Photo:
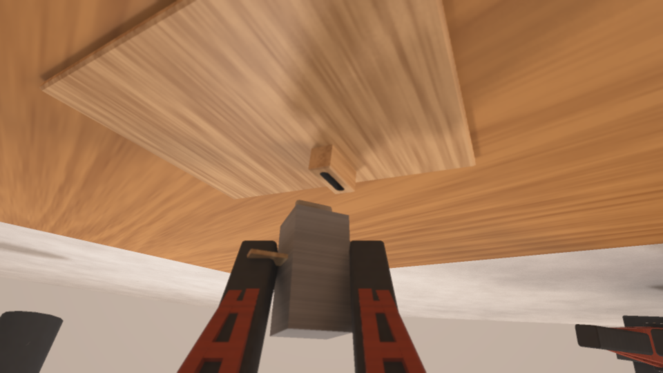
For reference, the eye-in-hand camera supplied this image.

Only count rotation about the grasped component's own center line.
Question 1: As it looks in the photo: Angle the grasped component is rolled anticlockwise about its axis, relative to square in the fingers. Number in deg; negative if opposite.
-24.5
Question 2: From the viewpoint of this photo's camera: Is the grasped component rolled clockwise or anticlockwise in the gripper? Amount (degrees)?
24.5 degrees clockwise
